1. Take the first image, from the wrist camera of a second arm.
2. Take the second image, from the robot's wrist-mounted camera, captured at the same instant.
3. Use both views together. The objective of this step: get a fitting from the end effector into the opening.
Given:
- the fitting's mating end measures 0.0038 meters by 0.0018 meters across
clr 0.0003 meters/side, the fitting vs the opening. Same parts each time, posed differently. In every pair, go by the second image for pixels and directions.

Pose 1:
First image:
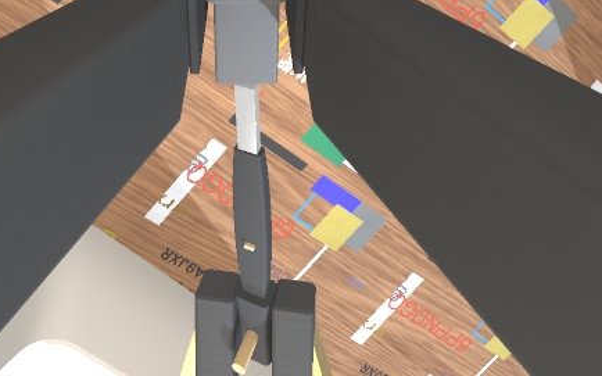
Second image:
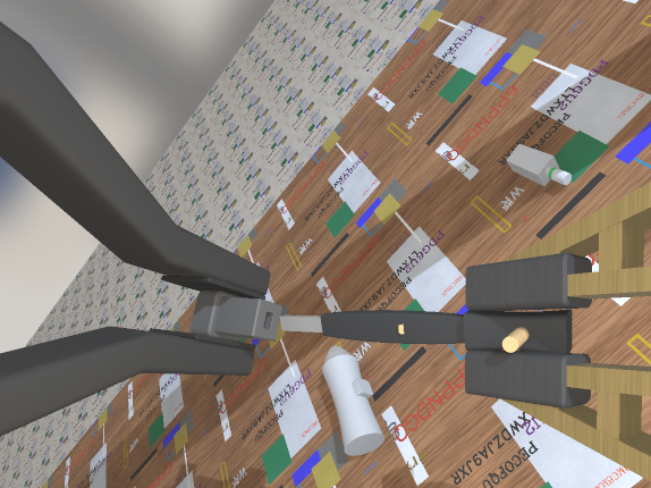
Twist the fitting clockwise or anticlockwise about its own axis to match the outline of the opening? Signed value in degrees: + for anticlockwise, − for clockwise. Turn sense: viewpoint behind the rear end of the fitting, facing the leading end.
-24
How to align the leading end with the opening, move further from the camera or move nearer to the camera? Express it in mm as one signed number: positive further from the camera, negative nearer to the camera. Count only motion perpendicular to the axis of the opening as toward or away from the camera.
-1.4
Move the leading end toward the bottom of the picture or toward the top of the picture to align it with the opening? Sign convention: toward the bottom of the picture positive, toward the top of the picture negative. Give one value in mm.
-0.3
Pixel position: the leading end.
[283, 322]
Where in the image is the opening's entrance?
[268, 320]

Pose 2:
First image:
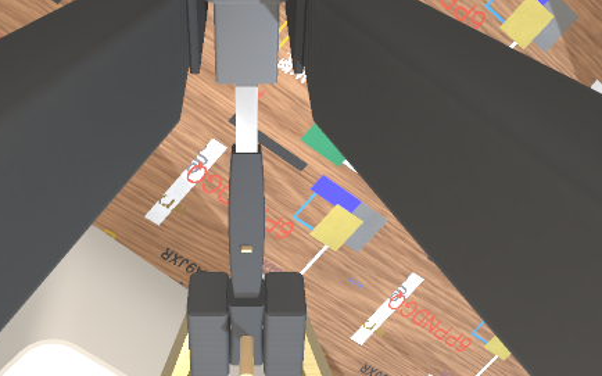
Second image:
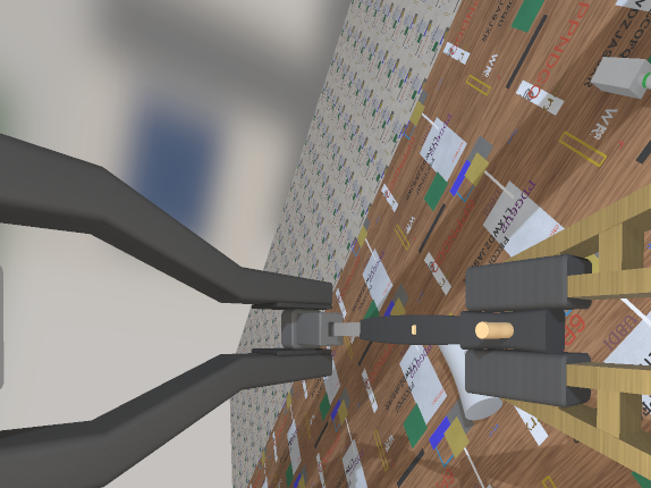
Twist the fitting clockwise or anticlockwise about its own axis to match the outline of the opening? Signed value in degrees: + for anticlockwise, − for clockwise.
0
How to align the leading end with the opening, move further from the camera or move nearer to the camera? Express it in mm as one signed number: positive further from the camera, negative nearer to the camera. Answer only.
0.0
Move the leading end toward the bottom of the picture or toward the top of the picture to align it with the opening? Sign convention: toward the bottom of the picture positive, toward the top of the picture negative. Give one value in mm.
0.0
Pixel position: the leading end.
[336, 329]
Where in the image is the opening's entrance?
[332, 329]

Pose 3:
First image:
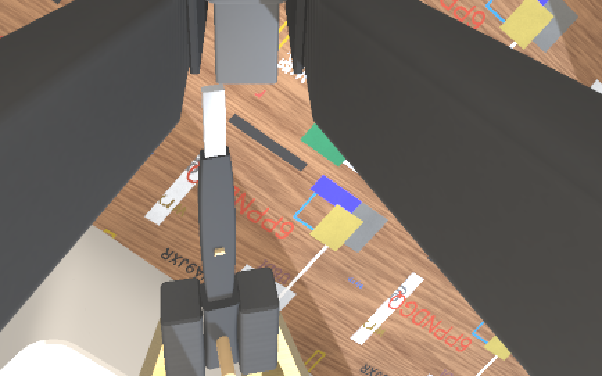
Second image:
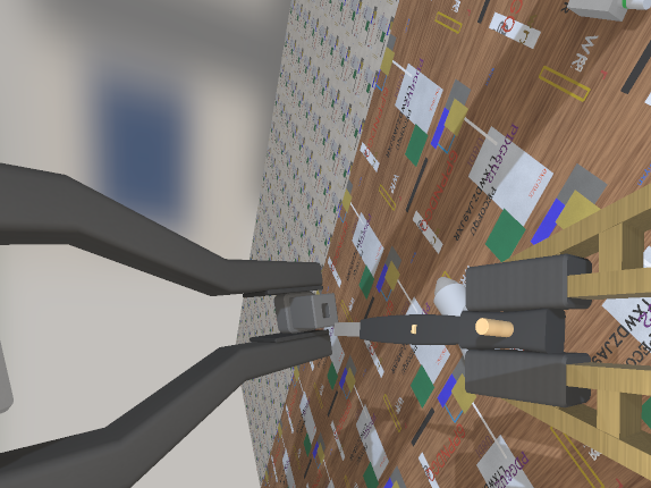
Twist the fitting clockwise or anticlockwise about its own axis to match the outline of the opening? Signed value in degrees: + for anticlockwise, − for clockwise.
13
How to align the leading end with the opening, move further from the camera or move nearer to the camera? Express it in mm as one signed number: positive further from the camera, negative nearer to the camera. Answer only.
-1.1
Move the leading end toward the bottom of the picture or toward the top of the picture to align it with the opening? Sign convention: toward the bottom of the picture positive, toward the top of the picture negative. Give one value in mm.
-5.7
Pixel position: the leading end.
[336, 329]
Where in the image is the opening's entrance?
[325, 310]

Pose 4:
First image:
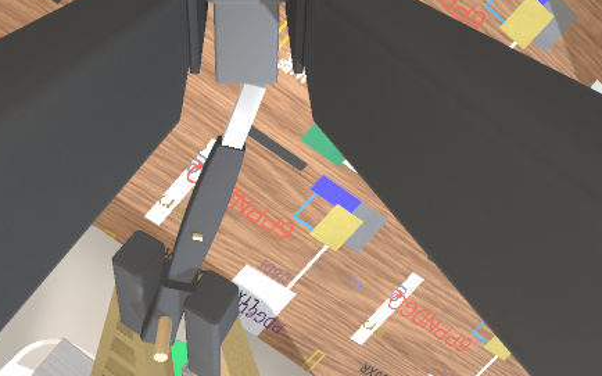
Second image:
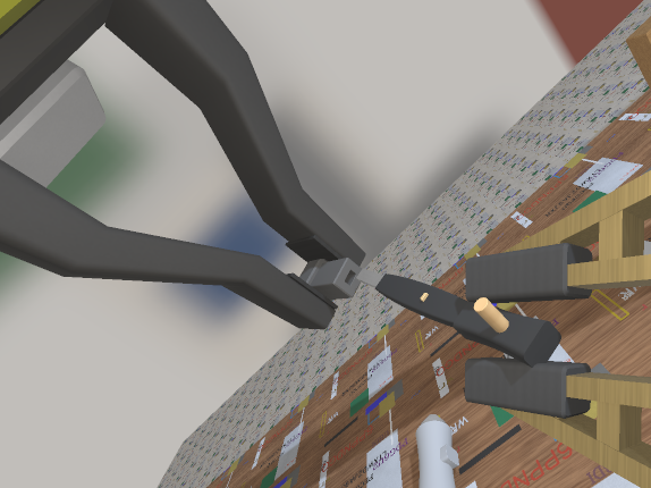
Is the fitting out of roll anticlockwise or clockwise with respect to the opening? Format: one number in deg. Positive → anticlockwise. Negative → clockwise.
0
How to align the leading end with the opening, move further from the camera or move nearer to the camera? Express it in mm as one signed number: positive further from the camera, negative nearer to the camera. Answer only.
-1.9
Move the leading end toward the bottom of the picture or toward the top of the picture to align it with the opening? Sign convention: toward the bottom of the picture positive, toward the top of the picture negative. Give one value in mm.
0.3
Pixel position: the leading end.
[361, 274]
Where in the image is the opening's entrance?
[350, 277]

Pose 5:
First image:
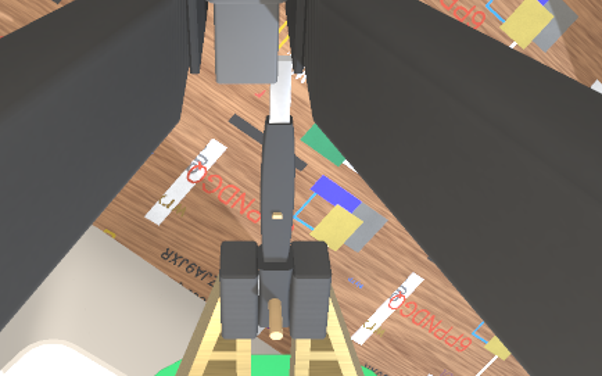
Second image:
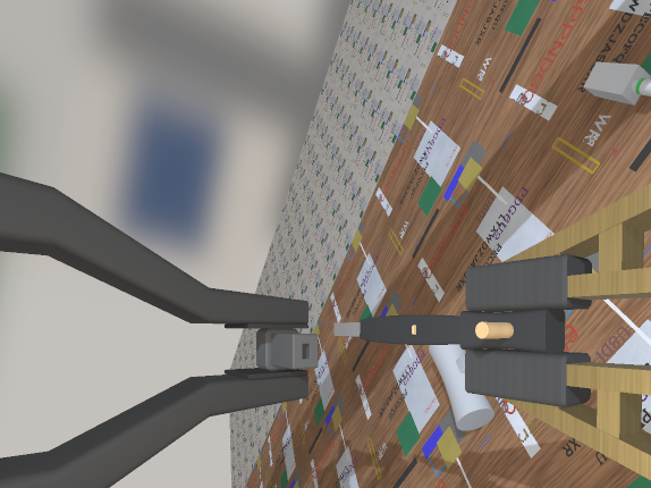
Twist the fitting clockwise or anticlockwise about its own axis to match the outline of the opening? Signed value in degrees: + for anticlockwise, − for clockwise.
0
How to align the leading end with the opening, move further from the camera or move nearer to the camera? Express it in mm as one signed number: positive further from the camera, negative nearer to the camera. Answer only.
-7.9
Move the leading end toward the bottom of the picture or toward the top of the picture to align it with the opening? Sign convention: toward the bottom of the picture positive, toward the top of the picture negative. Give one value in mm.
6.9
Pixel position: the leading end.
[336, 329]
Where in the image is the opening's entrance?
[306, 351]

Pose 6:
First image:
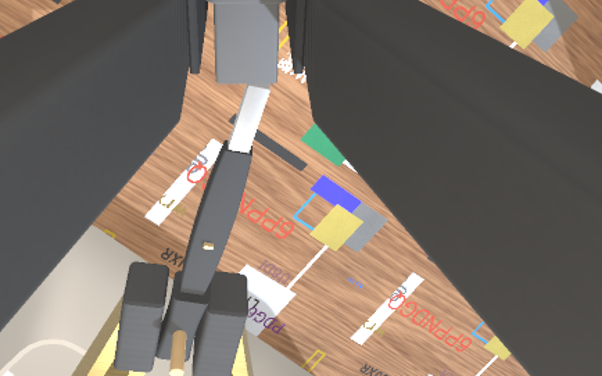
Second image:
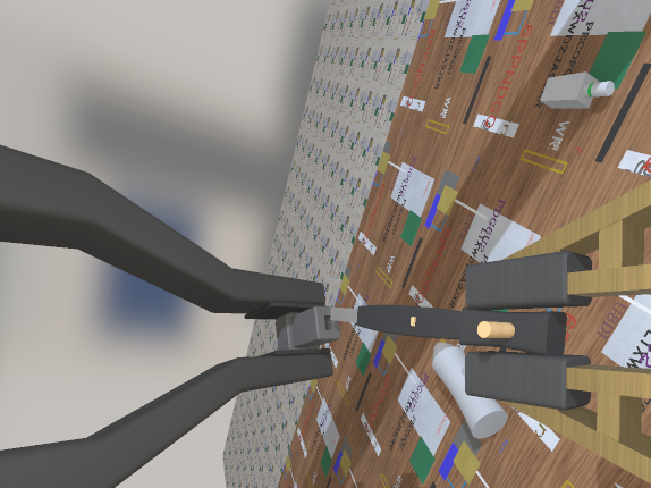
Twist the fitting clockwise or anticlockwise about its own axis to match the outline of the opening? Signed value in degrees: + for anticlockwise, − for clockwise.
2
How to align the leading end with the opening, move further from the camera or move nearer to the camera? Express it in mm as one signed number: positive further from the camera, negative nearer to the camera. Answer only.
-0.8
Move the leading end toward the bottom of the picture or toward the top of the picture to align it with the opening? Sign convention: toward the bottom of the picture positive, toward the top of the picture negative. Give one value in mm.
2.0
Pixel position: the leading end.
[333, 313]
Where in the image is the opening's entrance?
[328, 322]
